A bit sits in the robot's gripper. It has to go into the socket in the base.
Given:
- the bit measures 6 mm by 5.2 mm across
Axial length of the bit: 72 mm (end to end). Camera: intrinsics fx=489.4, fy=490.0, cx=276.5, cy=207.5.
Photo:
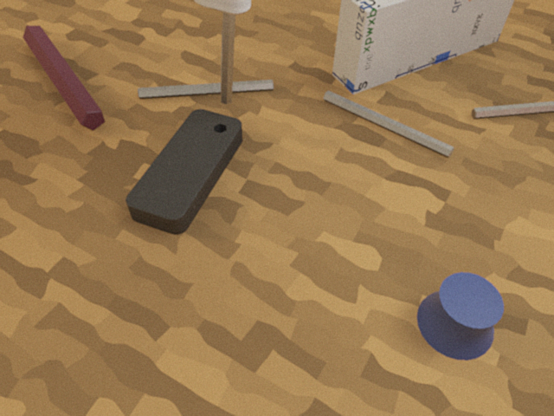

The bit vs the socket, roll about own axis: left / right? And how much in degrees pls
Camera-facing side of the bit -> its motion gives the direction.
Hard to tell from this view: probably between 8 deg left and 20 deg right. A closer look or another angle would help.
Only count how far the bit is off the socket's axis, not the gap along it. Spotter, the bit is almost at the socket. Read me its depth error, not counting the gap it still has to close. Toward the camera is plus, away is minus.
-9 mm
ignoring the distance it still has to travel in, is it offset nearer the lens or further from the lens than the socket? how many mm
further from the lens, 9 mm
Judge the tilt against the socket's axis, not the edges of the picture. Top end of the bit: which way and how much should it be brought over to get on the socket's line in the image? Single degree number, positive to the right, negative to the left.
-5°
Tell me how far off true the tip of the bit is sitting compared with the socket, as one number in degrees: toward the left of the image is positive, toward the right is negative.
5°
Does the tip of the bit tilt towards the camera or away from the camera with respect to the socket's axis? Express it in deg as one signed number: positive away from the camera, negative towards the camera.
-3
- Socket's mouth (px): [220, 128]
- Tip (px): [226, 101]
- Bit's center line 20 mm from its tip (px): [227, 63]
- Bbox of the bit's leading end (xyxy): [220, 97, 231, 104]
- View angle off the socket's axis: 49 deg
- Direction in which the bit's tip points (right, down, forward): [-0.10, 0.67, 0.74]
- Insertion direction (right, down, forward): [-0.02, 0.63, 0.77]
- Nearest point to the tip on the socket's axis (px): [218, 114]
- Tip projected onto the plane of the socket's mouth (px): [227, 114]
